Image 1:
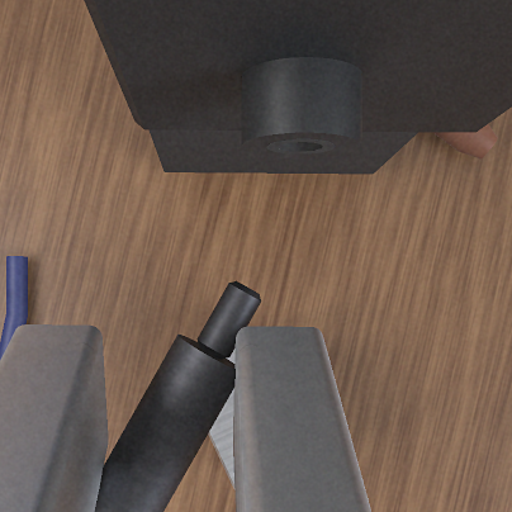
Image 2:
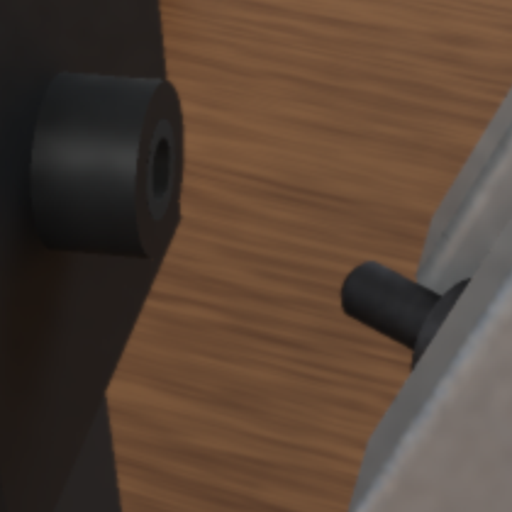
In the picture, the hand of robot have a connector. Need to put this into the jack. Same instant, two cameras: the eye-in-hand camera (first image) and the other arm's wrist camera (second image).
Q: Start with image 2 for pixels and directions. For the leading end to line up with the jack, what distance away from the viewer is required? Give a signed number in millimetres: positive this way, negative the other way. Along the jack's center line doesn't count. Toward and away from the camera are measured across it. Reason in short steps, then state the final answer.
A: Image 2: leading end at (354, 284), jack at (160, 169)
Image 1: leading end at (247, 287), jack at (300, 146)
Let g be the gap along the axis, d the offset away from image 2's camera, and s the offset downward in image 2
s ≈ 8.8 mm
In image 2 it looks 18.0 mm out along the axis: 0.97 g + 0.26 d - 0.01 s = 18.0
In image 1 it looks -7.5 mm across the axis (right is positive): 0.73 d - 0.68 s = -7.5
Solving: g = 19.2 mm, d = -2.1 mm
Answer: 2.1
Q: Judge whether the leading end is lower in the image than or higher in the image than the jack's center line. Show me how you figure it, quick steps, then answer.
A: Leading end at (354, 284), jack at (160, 169)
Gap along the axis ≈ 19.3 mm
Pushed straight in, it lands at (146, 265)
Its miss has a component of 96.5 px toward the bottom of the picture
Scale that way ≈ 10.93 px/mm
Offset = 96.5 / 10.93 = 8.8 mm
Answer: lower
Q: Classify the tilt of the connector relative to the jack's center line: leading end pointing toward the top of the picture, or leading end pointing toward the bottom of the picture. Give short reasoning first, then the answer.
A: Leading end at (354, 284)
10 mm back along its center line: (441, 330)
If it were straight, that would be at (464, 294)
The difference has a component of 36.9 px toward the bottom of the picture
At about 11.28 px/mm, that's 36.9 / 11.28 = 3.3 mm
Its rear end leans asin(3.3 / 10) = 19° that way, so its leading end points toward the top of the picture
Answer: up
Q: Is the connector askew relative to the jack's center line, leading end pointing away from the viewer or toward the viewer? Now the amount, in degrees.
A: 22° away
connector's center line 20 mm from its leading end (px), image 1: (180, 406)
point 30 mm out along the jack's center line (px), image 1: (299, 363)
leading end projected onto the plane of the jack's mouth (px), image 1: (248, 155)
